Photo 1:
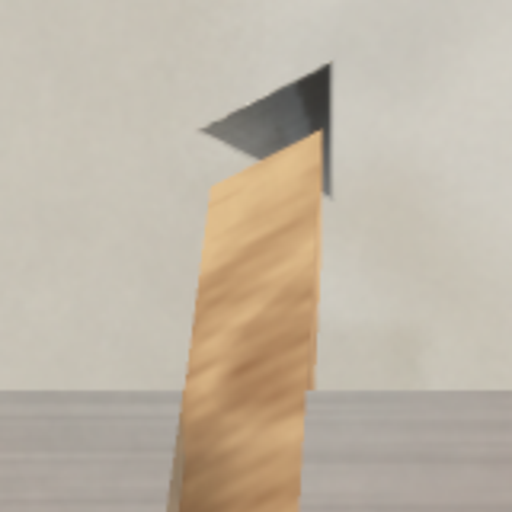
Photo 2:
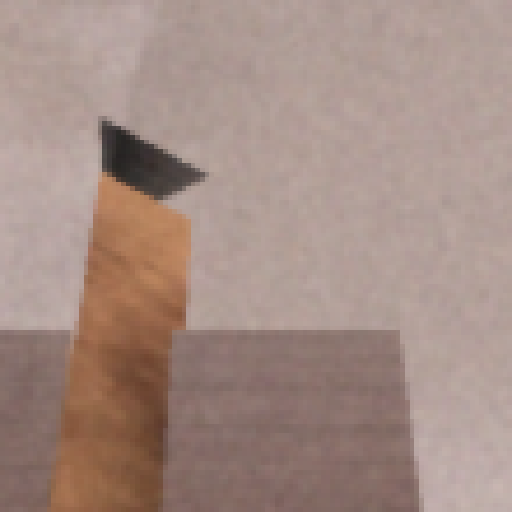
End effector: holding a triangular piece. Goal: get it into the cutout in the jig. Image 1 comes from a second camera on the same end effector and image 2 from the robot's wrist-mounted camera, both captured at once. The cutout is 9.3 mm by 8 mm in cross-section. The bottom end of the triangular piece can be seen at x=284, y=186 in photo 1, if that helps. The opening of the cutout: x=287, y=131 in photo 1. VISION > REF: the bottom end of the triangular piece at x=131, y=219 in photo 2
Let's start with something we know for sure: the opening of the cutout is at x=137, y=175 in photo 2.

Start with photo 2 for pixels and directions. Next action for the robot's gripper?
It's lined up and straight, so guide it straight in.
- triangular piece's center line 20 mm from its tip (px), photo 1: x=269, y=376
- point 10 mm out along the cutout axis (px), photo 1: x=281, y=213
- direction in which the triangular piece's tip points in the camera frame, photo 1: [-0.02, -0.37, 0.93]
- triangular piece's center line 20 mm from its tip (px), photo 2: x=116, y=353
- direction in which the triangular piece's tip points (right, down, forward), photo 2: [-0.02, -0.28, 0.96]
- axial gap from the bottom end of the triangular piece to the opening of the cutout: 7 mm
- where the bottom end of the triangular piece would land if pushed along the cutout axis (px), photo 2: x=136, y=178
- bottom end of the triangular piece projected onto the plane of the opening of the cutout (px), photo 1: x=289, y=128

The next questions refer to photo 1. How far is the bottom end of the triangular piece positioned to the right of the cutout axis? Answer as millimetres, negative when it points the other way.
0
